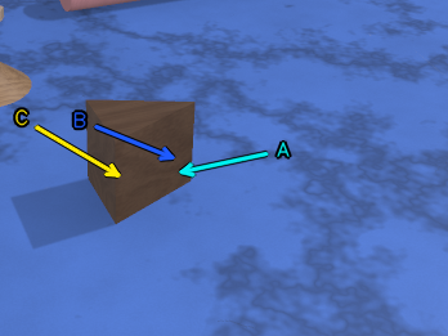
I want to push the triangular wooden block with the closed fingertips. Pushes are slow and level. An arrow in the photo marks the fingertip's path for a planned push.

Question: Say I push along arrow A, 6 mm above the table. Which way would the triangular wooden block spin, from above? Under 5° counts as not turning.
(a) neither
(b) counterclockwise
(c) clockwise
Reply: a
